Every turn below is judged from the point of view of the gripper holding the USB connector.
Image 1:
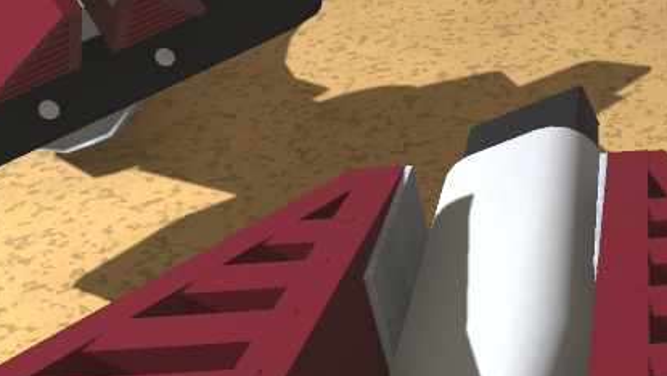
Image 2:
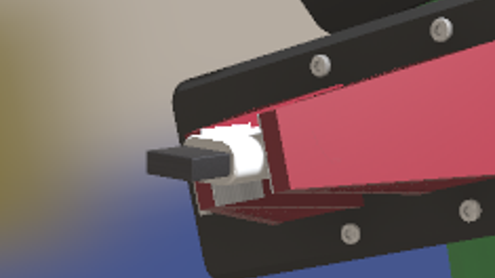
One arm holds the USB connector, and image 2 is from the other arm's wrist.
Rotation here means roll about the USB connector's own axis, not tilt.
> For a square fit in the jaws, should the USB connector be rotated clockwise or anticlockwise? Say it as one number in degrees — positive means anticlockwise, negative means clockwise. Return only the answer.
-18
